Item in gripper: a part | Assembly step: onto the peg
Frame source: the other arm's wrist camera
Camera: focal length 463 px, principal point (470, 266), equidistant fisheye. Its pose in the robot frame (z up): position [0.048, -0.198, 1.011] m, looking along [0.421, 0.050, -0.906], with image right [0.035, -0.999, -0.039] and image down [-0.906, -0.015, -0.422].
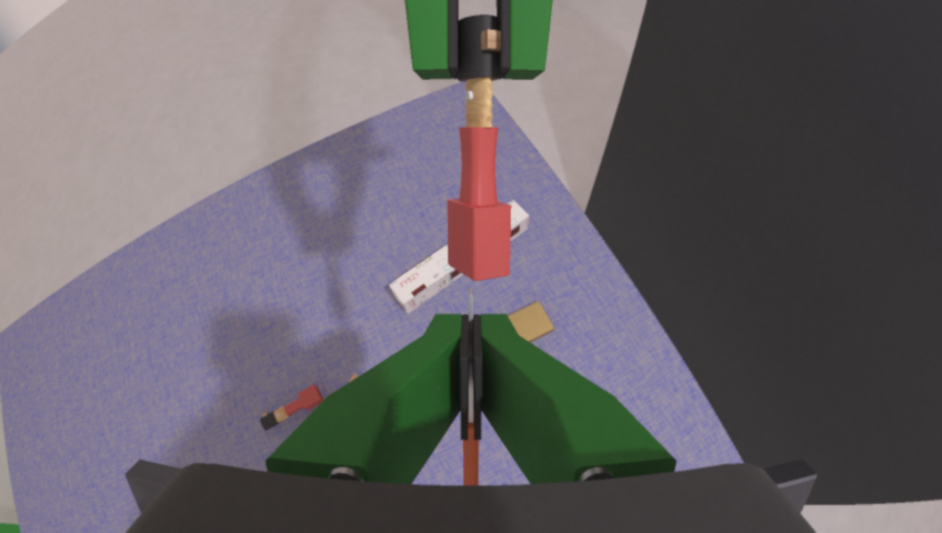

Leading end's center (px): (477, 270)
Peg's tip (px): (470, 290)
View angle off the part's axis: 73°
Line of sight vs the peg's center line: 70°
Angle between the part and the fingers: 0°
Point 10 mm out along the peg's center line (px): (470, 258)
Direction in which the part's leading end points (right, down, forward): [0.00, 0.96, 0.29]
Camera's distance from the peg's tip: 14.0 cm
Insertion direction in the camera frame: [0.00, 0.96, 0.29]
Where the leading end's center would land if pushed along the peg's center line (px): (477, 300)
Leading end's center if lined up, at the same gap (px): (470, 262)

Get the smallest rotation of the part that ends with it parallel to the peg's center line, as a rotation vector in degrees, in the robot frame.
[0, 0, 0]

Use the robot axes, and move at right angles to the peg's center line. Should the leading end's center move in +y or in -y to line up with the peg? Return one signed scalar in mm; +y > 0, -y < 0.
2.3

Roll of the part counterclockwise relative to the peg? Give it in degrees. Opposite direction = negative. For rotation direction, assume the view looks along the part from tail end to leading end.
27

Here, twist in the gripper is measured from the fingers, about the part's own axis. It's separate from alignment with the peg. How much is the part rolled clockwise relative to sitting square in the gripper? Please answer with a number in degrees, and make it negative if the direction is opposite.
-27

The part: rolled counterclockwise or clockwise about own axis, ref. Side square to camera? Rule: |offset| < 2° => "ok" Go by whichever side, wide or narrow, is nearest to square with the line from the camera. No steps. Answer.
Counterclockwise

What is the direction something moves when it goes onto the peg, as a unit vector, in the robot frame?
[-0.74, 0.00, -0.67]

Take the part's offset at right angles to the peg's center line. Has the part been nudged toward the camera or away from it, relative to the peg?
Toward it

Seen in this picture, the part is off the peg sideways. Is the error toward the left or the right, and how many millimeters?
Toward the right, 2.0 mm

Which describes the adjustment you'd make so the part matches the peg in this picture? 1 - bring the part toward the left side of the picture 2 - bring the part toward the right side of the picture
1
